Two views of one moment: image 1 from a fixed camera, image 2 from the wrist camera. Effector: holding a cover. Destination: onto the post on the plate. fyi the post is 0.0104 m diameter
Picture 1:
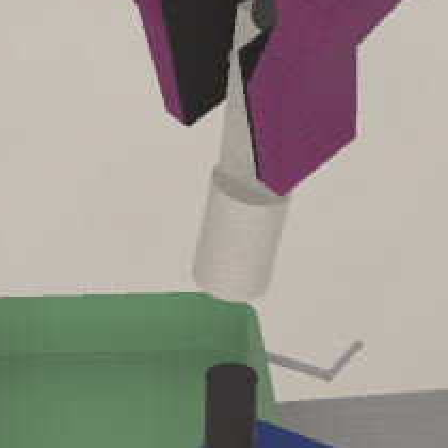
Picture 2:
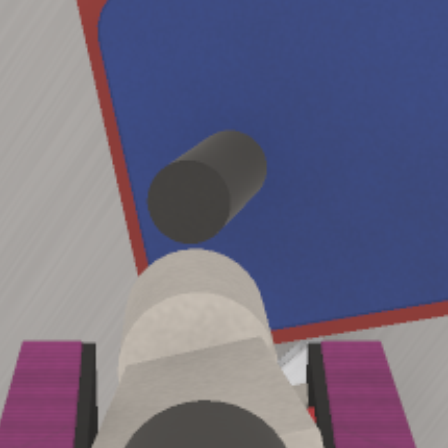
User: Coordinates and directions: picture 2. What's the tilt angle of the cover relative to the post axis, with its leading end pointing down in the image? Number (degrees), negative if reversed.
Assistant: 1
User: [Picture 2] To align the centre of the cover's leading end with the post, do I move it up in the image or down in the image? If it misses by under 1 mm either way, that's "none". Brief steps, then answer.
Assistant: Leading end at (194, 317), post at (188, 202)
Gap along the axis ≈ 27.8 mm
Pushed straight on, it lands at (238, 263)
Its miss has a component of 58.9 px down in the image
Scale that way ≈ 8.08 px/mm
Offset = 58.9 / 8.08 = 7.3 mm
Final answer: Up
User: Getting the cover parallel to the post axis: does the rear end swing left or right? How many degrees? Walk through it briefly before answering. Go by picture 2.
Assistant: Leading end at (194, 317)
30 mm back along its center line: (199, 396)
If it were straight, that would be at (127, 400)
The difference has a component of 70.7 px right
At about 11.43 px/mm, that's 70.7 / 11.43 = 6.2 mm
Its rear end leans asin(6.2 / 30) = 12° that way, so its leading end points left
Final answer: Left, 12 degrees
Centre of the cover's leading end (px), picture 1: (230, 277)
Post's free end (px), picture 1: (231, 376)
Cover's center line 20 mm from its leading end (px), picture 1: (250, 189)
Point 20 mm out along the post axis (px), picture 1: (234, 288)
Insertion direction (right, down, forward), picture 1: [-0.04, 0.86, 0.50]
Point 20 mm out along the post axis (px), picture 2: (152, 232)
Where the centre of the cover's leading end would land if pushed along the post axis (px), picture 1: (226, 403)
